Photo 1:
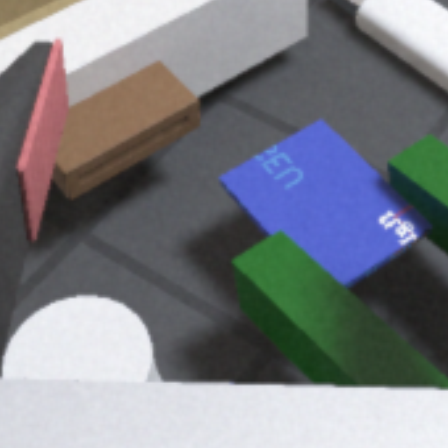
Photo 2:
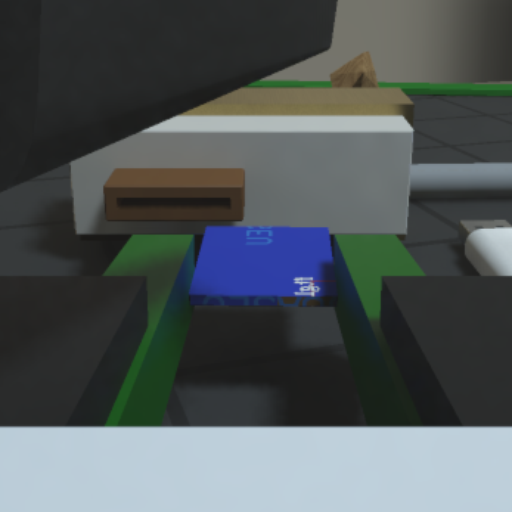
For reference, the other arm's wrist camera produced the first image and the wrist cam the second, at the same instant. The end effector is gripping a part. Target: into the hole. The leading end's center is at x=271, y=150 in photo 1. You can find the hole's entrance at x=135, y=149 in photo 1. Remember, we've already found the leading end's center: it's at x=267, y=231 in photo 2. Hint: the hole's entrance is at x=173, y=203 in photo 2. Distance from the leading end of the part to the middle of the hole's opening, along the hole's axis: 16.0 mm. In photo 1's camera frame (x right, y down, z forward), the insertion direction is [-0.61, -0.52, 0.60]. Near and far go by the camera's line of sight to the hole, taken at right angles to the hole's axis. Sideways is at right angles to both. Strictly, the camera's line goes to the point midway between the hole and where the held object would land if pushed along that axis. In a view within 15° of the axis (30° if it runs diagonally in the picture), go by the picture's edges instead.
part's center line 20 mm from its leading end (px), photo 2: x=264, y=271
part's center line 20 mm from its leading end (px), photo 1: x=336, y=219
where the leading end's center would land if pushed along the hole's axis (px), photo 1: x=221, y=103
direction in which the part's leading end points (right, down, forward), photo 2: [0.02, -0.38, 0.92]
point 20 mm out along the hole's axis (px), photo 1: x=195, y=214
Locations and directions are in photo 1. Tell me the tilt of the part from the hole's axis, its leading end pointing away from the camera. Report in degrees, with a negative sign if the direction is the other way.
-0.3
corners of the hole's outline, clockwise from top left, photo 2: x=116, y=197, x=230, y=197, x=230, y=209, x=117, y=209
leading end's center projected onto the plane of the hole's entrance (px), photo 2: x=267, y=206
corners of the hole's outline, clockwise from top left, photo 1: x=79, y=175, x=188, y=114, x=189, y=123, x=81, y=185
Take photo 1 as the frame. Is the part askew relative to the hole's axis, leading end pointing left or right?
right
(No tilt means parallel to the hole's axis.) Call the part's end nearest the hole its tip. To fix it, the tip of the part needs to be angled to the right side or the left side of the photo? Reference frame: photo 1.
It needs to be angled to the left side.
